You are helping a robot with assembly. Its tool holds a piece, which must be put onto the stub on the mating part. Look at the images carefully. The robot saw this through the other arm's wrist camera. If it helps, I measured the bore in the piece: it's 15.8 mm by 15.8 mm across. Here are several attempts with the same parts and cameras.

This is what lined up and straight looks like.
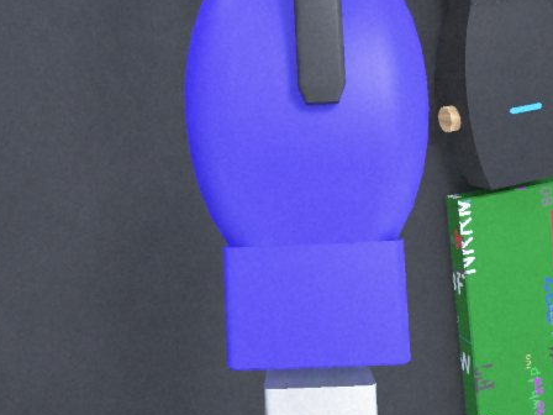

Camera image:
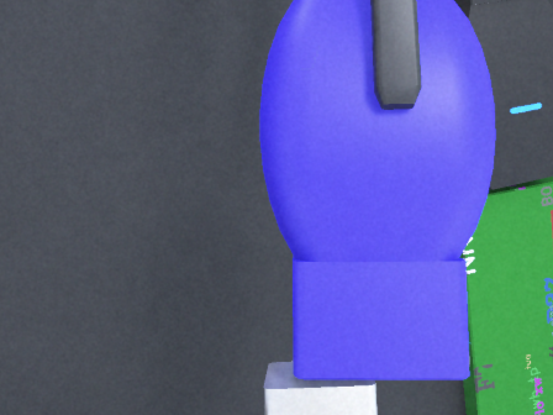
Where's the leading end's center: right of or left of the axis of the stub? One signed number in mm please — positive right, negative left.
7.9
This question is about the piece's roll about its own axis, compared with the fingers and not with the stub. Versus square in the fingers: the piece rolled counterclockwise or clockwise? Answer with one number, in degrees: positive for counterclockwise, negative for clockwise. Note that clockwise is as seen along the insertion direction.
0
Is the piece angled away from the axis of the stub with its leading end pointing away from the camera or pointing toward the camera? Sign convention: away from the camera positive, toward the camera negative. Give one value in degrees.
0
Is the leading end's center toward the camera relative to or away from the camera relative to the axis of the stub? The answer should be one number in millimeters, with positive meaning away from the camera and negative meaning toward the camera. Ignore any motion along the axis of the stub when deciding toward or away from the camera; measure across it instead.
4.7

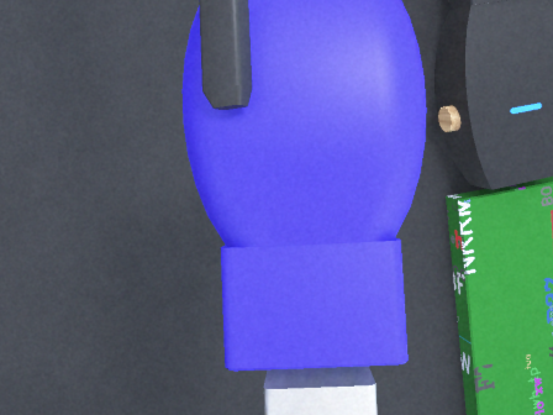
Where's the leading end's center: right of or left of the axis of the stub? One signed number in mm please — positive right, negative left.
-0.3
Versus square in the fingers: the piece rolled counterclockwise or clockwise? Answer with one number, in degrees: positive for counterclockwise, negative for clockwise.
30
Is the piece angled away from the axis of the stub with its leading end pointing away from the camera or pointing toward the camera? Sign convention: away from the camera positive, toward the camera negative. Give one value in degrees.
0
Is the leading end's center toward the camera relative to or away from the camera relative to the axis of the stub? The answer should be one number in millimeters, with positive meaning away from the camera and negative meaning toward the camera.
0.0

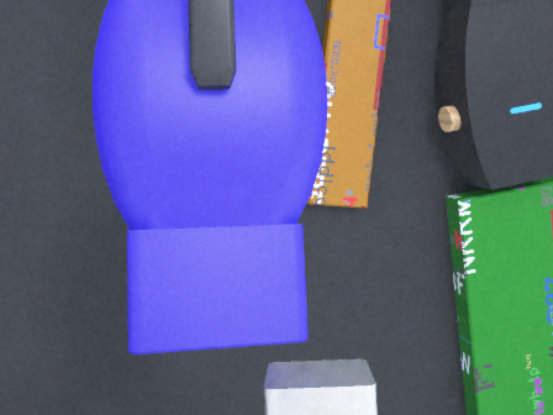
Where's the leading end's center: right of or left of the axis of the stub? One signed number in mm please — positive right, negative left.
-14.6
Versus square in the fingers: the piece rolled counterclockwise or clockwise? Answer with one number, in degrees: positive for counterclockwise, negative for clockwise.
8
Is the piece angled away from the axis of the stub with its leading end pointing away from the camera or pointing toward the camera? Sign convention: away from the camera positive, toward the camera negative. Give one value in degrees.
-3
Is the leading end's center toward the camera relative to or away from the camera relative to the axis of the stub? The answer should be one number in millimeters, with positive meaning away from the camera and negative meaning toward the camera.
1.5

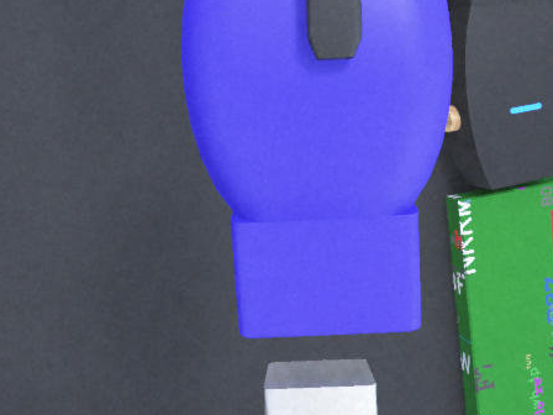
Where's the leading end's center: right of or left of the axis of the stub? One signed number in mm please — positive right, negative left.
1.7
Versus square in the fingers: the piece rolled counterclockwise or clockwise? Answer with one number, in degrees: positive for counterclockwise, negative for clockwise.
0
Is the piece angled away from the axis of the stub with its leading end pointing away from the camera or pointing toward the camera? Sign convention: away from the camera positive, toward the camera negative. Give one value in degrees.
16

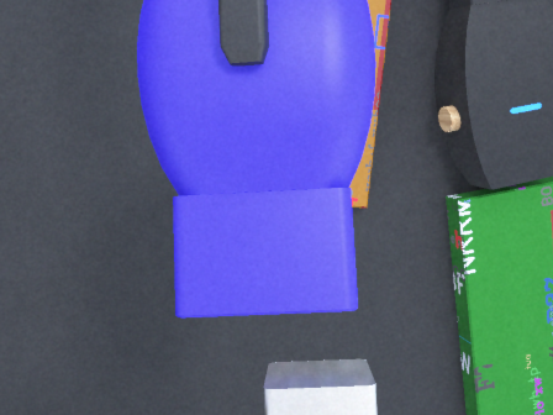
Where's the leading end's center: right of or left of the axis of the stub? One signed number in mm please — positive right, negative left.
-5.9
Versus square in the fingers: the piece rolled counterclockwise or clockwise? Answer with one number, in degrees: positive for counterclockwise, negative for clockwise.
7
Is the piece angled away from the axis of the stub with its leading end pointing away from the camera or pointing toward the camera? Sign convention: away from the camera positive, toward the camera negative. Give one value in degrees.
-4
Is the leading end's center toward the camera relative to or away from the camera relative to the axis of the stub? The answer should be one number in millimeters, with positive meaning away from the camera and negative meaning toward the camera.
-0.9

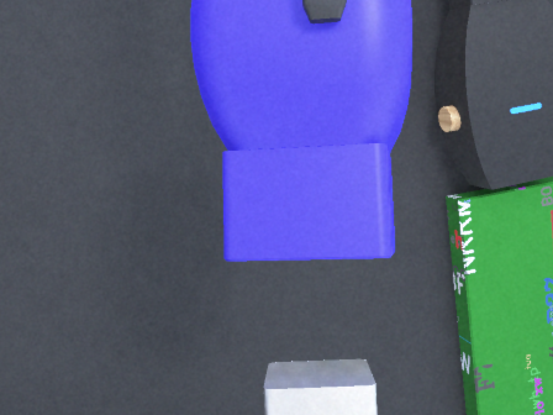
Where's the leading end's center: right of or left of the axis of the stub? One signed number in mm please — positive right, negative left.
0.6
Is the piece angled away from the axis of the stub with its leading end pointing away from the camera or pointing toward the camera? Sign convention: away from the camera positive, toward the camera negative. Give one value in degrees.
-2
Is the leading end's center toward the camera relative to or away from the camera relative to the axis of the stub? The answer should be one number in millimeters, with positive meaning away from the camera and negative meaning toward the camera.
5.4

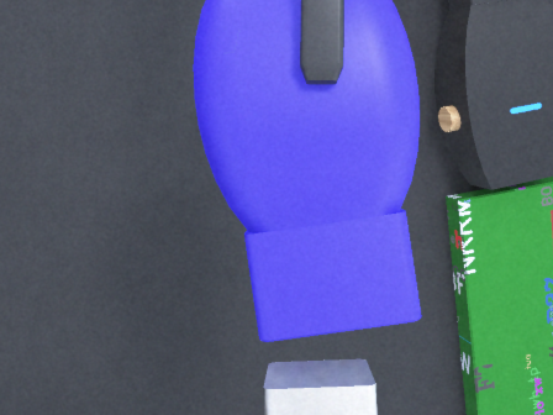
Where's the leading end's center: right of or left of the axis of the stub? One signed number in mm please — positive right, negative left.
3.1
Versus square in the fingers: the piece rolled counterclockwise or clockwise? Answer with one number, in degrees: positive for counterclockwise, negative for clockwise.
-1
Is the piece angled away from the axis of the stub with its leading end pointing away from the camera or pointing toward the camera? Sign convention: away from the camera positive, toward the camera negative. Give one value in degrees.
4
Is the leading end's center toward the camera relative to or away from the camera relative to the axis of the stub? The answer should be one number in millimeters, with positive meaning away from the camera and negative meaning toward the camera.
9.8
